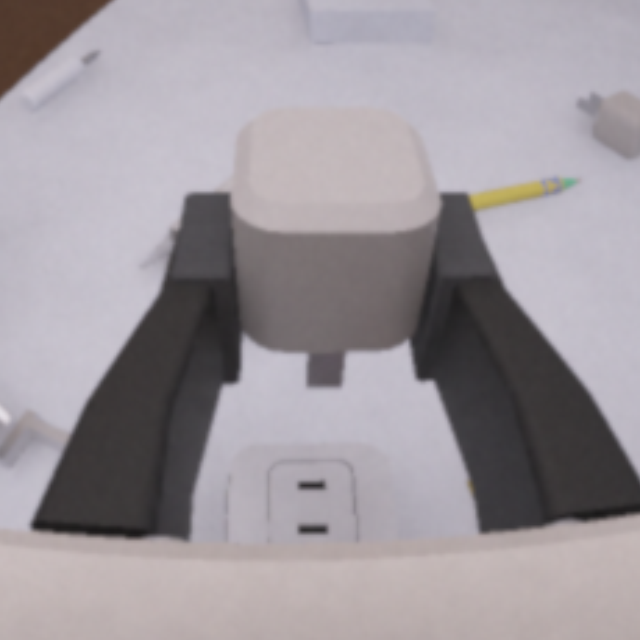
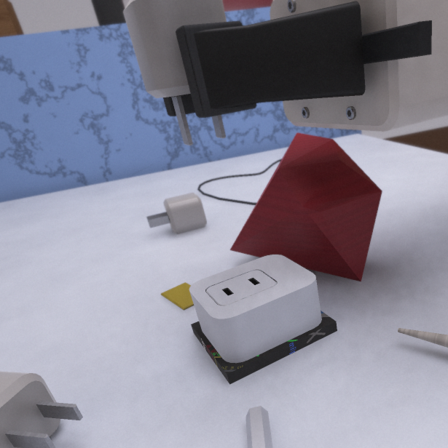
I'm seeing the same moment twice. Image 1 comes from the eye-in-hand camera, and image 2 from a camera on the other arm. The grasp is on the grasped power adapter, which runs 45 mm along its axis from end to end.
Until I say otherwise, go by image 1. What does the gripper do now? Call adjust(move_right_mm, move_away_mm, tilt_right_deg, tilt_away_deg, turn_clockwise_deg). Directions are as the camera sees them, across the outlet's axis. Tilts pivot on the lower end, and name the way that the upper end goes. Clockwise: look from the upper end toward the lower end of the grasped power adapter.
adjust(0.0, -0.2, 0, 0, 0)
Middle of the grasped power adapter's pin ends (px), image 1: [322, 357]
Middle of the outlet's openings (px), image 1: [312, 507]
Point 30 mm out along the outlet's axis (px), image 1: [316, 448]
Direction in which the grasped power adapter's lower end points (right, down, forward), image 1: [0.01, 0.74, 0.68]
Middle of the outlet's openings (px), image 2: [241, 286]
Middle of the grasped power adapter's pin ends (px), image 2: [205, 141]
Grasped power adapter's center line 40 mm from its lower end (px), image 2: [174, 12]
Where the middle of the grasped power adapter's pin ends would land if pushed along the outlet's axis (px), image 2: [240, 286]
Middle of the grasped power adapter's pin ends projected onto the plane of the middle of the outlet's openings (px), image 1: [312, 506]
